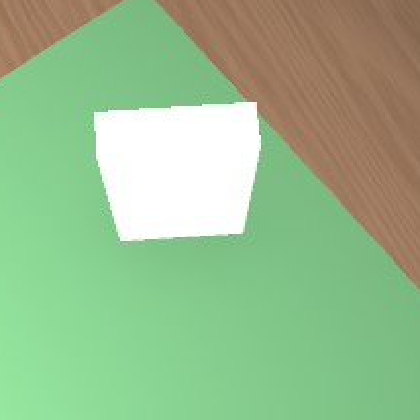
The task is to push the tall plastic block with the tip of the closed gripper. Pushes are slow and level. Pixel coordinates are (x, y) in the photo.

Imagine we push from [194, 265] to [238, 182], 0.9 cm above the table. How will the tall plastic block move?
It slides, and turns counterclockwise by about 40° (seen from above).
